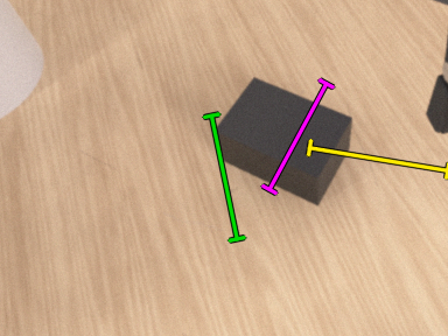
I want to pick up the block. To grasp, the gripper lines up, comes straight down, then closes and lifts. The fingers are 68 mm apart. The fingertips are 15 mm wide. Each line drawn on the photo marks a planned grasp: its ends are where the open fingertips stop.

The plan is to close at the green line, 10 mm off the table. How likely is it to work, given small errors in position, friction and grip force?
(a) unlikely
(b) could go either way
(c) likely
a
